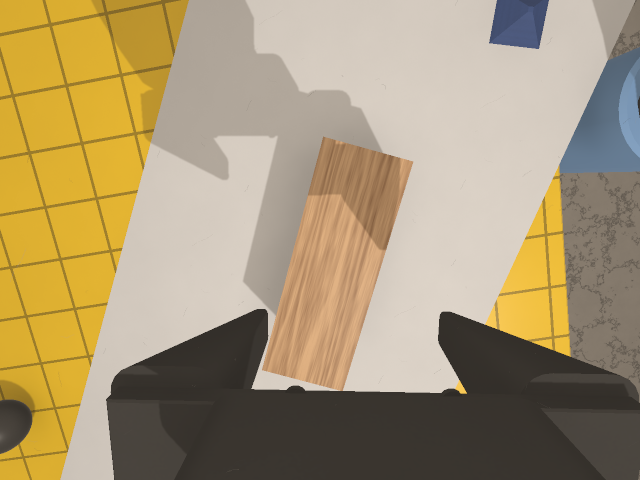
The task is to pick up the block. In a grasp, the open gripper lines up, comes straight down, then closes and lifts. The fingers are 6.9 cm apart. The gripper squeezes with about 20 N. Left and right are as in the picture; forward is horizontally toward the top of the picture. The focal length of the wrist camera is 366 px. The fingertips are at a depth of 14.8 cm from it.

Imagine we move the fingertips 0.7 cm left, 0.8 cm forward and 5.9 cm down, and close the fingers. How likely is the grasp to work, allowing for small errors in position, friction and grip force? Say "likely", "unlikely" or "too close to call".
too close to call
